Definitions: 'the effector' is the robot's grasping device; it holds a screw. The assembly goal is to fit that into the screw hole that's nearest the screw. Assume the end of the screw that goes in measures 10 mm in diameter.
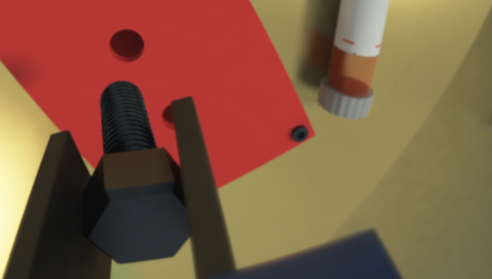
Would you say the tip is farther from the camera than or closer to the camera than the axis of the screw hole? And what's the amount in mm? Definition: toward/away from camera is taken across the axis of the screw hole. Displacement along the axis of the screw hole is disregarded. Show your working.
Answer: Tip at (121, 99), screw hole at (126, 46)
Gap along the axis ≈ 37.2 mm
Pushed straight in, it lands at (126, 44)
Its miss has a component of 1.0 px closer to the camera
Scale that way ≈ 2.98 px/mm
Offset = 1.0 / 2.98 = 0.3 mm
Answer: 0.3 mm closer

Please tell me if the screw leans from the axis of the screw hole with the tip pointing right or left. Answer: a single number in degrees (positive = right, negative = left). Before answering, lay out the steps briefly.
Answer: Tip at (121, 99)
30 mm back along its center line: (136, 185)
If it were straight, that would be at (113, 186)
The difference has a component of 22.0 px right
At about 6.28 px/mm, that's 22.0 / 6.28 = 3.5 mm
Its back end leans asin(3.5 / 30) = 7° that way, so its tip points left
Answer: -7

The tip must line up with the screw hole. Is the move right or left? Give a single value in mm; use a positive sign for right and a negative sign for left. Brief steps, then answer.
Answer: Tip at (121, 99), screw hole at (126, 46)
Gap along the axis ≈ 37.2 mm
Pushed straight in, it lands at (126, 44)
Its miss has a component of 0.5 px left
Scale that way ≈ 3.16 px/mm
Offset = 0.5 / 3.16 = 0.2 mm
Answer: 0.2

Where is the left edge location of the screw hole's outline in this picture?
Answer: (109, 44)

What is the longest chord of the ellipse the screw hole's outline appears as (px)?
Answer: 35

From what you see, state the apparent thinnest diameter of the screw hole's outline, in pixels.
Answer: 33

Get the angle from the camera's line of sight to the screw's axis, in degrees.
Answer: 28
